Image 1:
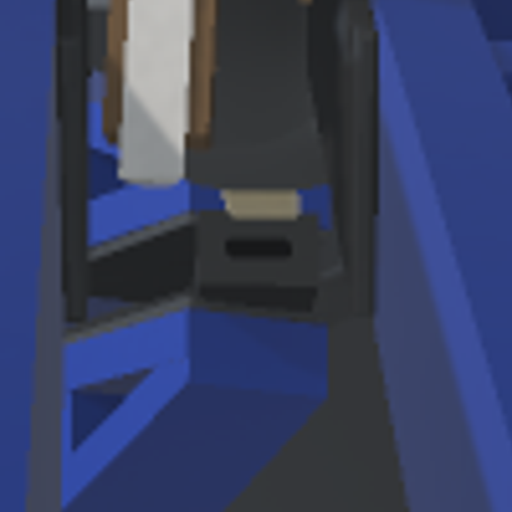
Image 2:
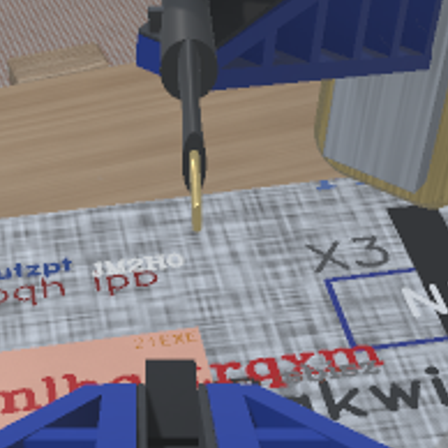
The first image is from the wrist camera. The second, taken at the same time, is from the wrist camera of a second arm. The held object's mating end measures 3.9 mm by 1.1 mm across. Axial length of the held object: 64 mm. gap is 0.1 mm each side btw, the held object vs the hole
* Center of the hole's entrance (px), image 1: (258, 248)
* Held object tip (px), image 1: (263, 208)
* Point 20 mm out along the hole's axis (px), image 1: (272, 171)
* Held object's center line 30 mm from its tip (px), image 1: (227, 46)
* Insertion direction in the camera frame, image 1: [0.01, 0.29, 0.96]
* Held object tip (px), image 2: (197, 219)
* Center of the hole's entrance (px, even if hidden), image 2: (170, 388)
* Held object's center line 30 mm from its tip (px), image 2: (187, 51)
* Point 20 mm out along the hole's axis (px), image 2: (166, 256)
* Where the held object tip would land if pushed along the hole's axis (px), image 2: (205, 383)
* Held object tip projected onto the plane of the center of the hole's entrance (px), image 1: (247, 301)

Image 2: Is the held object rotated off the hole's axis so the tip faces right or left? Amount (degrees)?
Right, 0.4 degrees

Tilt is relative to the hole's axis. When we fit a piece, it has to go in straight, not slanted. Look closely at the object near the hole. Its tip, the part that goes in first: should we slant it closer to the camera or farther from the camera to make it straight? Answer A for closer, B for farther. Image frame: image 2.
A

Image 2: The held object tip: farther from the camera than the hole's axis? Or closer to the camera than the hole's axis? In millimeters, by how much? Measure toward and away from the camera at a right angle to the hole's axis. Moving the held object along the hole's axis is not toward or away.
Closer, 0.5 mm
